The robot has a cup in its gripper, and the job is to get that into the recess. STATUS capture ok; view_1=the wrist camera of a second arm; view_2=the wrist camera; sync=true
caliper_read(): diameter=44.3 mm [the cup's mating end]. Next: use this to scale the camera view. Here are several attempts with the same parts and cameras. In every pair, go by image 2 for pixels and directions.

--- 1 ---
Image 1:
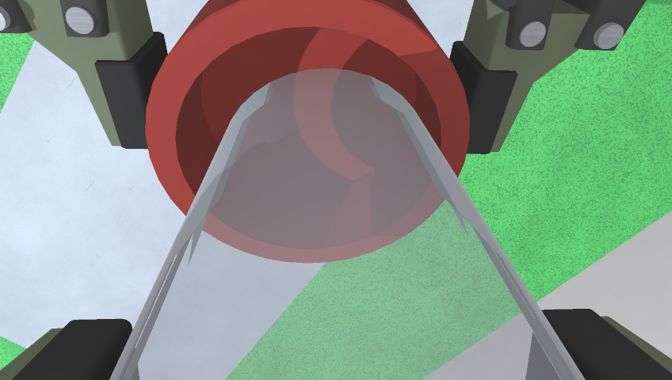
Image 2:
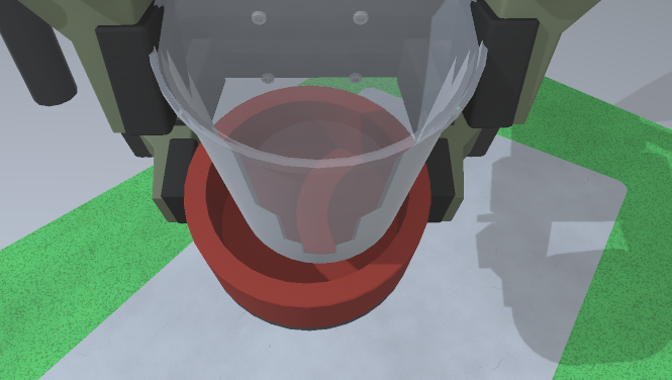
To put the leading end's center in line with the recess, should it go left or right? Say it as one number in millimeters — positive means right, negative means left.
-3
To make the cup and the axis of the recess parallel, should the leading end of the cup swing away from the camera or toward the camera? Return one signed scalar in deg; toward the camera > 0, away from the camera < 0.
0
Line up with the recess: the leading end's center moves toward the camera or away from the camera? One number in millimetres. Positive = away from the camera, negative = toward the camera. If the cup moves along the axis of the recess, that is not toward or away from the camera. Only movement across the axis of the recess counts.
1
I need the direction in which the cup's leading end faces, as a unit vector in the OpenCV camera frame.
[-0.01, 0.45, 0.89]

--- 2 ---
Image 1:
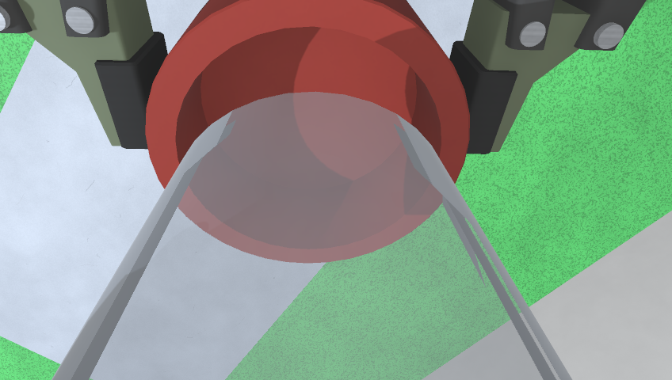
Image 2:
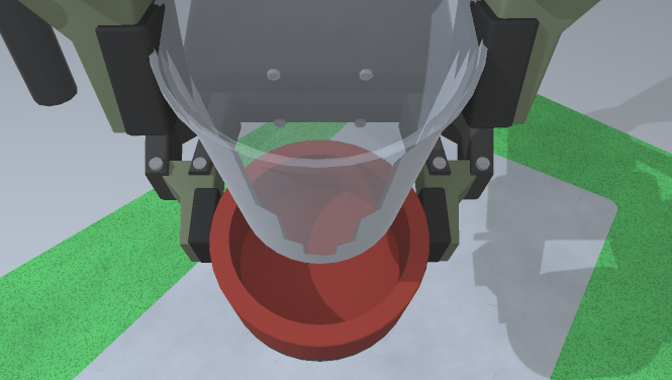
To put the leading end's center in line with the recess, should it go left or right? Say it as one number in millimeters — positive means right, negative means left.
0
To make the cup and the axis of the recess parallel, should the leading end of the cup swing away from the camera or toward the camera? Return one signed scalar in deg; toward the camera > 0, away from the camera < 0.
0
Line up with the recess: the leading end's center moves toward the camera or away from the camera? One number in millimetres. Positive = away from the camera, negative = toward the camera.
-5
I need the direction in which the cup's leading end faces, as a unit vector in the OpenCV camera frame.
[0.00, 0.45, 0.89]
